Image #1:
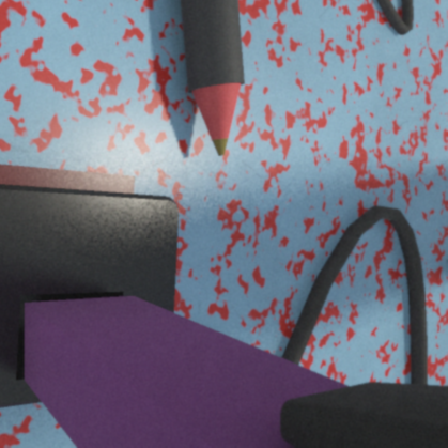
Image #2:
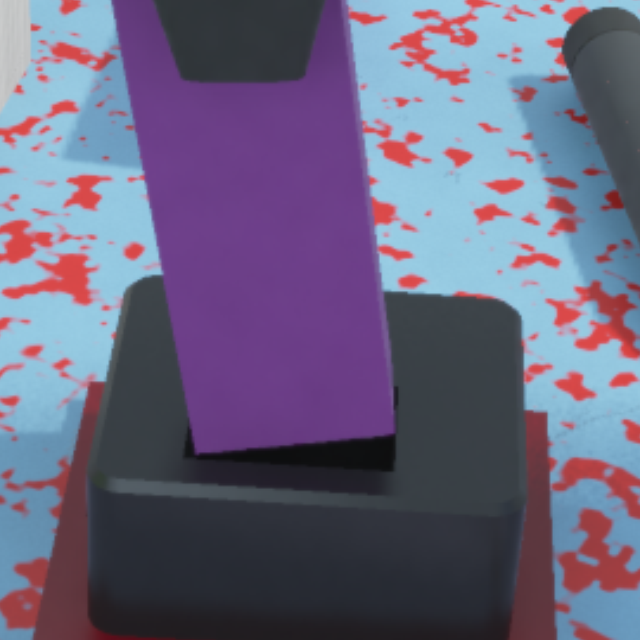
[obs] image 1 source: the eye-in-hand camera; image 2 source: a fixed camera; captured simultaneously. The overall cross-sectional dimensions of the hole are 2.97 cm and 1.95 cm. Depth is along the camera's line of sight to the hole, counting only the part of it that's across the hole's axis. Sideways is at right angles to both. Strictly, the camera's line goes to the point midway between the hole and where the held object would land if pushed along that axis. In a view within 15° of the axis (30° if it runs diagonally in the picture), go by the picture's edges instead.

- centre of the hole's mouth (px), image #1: [72, 333]
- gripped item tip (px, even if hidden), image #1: [79, 335]
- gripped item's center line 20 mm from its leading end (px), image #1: [122, 366]
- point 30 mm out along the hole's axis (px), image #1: [163, 380]
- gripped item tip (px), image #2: [296, 408]
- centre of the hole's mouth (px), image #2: [293, 421]
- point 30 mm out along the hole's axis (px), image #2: [303, 249]
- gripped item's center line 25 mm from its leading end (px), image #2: [274, 266]
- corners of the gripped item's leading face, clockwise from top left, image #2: [207, 383], [386, 365], [389, 435], [203, 453]
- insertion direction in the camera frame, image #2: [-0.09, 0.83, 0.54]
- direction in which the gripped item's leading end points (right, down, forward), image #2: [0.07, 0.83, 0.56]
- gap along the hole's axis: 2 mm
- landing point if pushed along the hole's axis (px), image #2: [295, 421]
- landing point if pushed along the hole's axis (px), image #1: [73, 332]
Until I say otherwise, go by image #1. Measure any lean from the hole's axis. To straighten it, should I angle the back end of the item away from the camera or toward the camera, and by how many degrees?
Away from the camera, 8.2 degrees
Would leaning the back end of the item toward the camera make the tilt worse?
Yes
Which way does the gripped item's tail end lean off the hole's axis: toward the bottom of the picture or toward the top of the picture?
down
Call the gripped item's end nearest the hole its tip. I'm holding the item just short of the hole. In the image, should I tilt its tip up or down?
Down
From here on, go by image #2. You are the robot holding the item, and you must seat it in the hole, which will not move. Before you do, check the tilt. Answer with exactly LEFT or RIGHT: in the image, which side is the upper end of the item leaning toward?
LEFT
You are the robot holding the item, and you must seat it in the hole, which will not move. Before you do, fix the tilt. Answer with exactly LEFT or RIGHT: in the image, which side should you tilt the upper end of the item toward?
RIGHT
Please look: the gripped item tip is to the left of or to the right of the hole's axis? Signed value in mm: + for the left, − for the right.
0
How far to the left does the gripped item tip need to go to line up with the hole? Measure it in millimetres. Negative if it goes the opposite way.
0
